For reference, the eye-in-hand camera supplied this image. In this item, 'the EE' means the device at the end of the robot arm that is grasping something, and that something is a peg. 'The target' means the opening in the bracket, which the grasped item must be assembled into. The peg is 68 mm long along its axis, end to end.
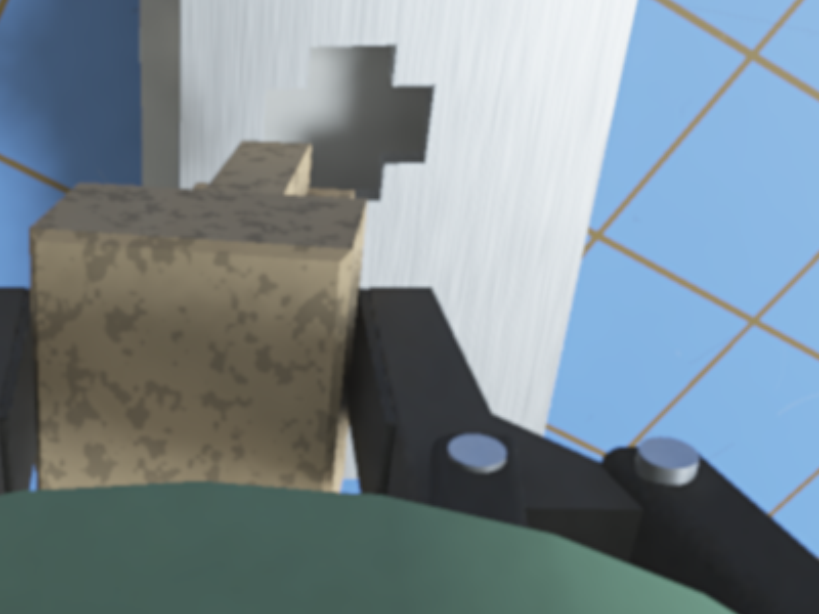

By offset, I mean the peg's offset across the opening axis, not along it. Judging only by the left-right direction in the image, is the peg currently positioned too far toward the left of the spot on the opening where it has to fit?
Yes
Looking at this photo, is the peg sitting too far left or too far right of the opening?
It's sitting too far left.
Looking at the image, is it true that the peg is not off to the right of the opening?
Yes
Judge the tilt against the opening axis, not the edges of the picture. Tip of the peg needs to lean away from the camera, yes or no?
No
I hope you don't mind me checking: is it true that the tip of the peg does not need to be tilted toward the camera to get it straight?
No
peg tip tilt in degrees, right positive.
9
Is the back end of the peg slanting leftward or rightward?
It slants leftward.
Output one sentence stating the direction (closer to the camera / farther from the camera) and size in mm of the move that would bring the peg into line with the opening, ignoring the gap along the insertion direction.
Move it 1 mm closer to the camera.
